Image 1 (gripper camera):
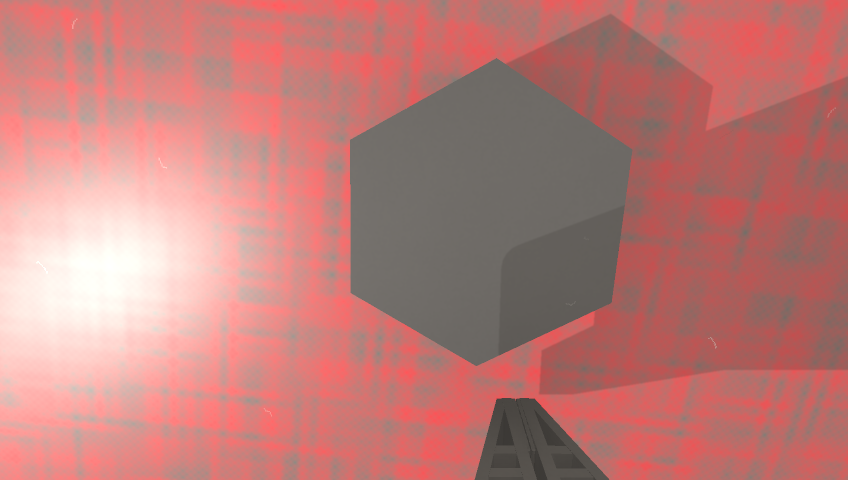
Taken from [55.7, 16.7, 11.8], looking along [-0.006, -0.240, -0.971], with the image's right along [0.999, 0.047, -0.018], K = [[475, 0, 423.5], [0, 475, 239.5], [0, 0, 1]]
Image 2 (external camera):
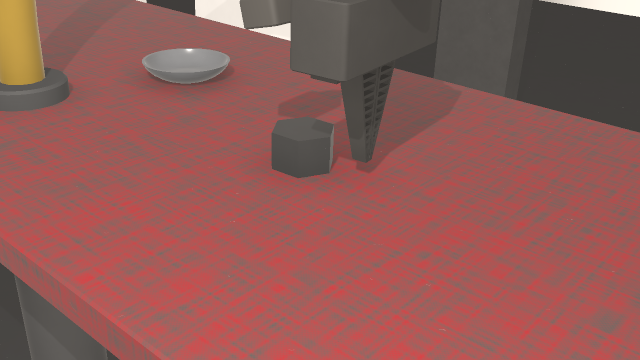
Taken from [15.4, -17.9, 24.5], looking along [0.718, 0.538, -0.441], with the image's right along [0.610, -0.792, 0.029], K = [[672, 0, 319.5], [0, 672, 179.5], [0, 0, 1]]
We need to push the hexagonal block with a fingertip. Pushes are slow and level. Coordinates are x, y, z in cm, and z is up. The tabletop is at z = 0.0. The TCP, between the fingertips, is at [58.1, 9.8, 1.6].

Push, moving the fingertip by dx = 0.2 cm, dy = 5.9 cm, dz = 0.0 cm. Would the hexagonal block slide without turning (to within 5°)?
No

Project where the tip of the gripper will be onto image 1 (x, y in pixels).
[549, 181]

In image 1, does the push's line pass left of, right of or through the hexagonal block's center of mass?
Right of it

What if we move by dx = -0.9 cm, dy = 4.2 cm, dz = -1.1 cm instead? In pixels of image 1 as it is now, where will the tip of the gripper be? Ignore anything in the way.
[486, 241]
